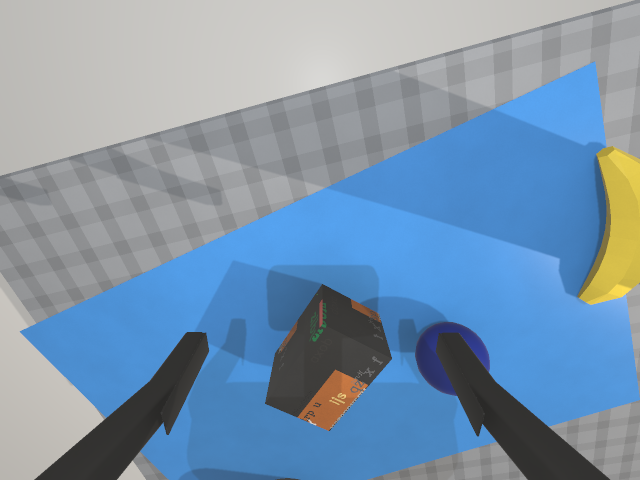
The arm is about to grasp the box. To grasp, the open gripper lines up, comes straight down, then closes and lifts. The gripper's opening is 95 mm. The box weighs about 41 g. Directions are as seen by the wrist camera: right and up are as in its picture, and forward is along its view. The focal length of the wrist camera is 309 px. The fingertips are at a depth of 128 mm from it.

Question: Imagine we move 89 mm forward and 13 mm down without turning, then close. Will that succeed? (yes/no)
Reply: yes
